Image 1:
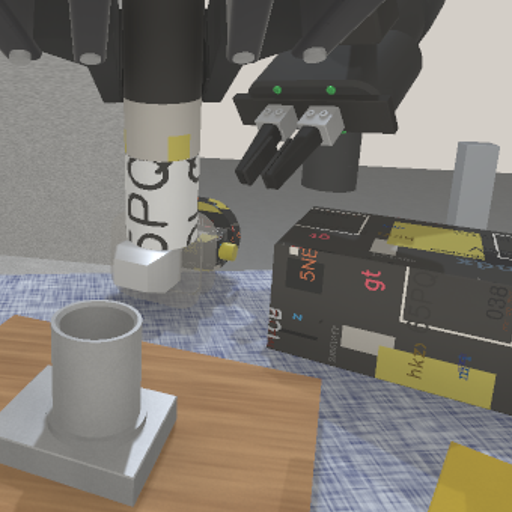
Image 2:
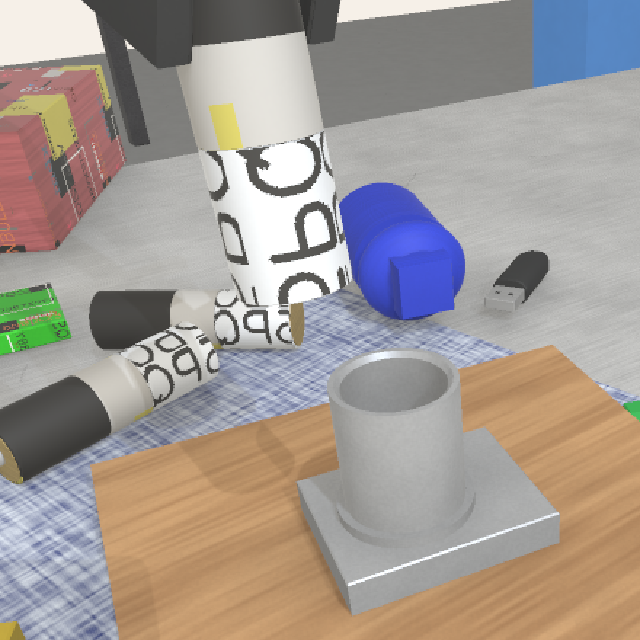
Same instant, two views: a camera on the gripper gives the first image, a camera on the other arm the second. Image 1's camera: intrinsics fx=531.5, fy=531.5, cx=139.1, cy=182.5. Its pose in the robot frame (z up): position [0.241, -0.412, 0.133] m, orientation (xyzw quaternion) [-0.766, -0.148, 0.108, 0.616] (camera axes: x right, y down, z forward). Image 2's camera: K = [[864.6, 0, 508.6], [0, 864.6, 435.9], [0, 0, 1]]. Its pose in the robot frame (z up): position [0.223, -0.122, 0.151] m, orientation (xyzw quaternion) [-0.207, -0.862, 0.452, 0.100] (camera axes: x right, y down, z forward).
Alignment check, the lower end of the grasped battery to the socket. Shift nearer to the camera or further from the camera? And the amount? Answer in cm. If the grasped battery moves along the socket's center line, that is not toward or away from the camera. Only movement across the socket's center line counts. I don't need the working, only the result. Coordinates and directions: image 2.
1.03 cm further
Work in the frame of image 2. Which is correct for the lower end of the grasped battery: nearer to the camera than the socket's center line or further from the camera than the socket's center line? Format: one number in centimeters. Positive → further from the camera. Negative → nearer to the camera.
-1.03
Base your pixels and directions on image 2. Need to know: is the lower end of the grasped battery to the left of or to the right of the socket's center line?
left
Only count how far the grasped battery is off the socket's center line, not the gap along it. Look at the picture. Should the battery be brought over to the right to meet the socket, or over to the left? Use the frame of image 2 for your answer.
right
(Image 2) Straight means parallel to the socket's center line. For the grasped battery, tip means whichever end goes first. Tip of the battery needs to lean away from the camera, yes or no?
Yes
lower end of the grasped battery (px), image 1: (161, 234)
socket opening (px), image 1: (96, 319)
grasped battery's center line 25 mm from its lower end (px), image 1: (162, 154)
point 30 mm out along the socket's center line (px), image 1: (96, 226)
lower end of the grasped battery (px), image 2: (295, 287)
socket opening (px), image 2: (393, 379)
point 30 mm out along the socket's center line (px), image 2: (379, 246)
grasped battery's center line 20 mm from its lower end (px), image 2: (270, 175)
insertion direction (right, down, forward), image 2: [0.01, 0.82, 0.57]
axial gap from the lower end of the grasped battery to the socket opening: 2.81 cm
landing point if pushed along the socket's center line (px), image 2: (317, 415)
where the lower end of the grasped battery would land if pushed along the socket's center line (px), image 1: (159, 321)
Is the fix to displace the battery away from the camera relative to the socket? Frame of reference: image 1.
Yes
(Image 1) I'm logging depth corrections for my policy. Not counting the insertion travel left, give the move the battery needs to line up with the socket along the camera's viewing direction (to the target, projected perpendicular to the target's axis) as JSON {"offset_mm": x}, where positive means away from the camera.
{"offset_mm": 1.4}
